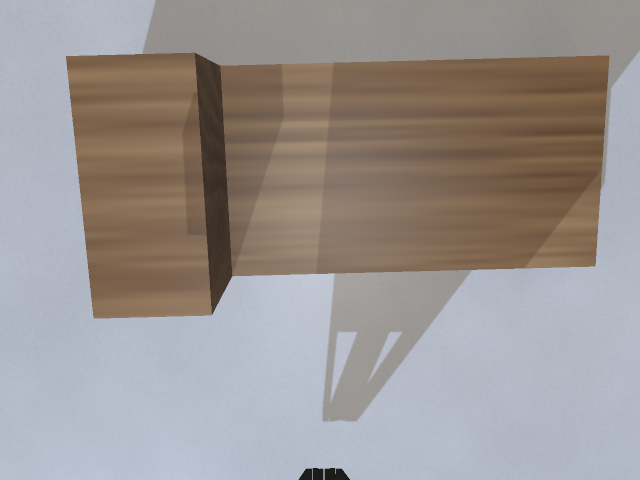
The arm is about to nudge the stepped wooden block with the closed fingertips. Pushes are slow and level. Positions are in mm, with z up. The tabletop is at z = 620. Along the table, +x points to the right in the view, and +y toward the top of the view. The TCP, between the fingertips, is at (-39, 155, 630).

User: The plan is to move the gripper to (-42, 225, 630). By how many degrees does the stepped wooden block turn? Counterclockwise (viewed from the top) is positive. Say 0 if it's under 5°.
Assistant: 0
